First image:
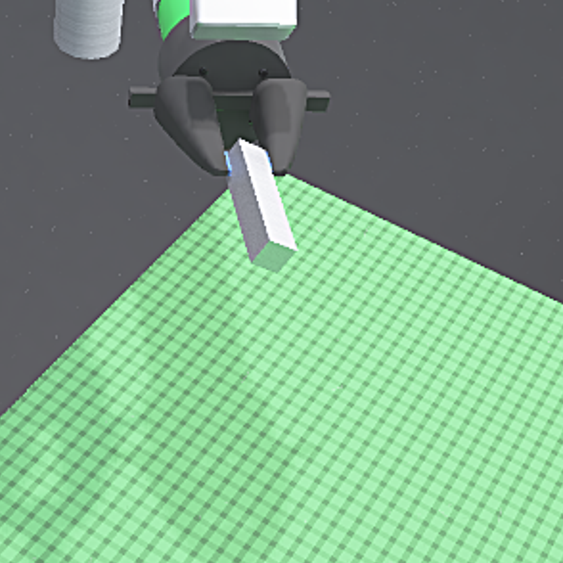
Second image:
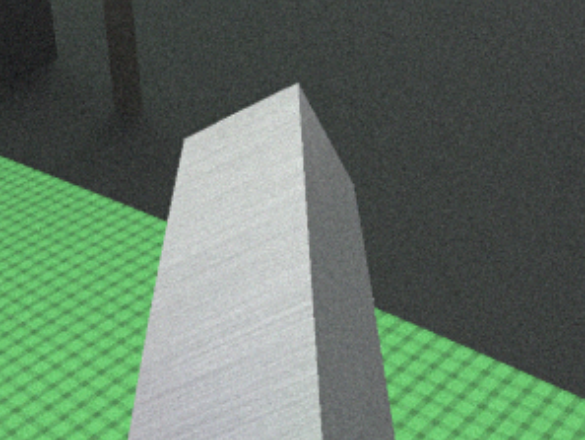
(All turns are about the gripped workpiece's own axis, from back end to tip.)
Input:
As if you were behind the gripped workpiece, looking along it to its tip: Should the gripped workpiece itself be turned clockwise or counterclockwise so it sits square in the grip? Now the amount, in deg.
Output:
Clockwise, 25°
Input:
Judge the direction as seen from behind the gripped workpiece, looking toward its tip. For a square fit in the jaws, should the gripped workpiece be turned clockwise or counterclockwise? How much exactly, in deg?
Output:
Clockwise, 25°
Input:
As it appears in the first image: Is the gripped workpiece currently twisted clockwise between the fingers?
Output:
Yes
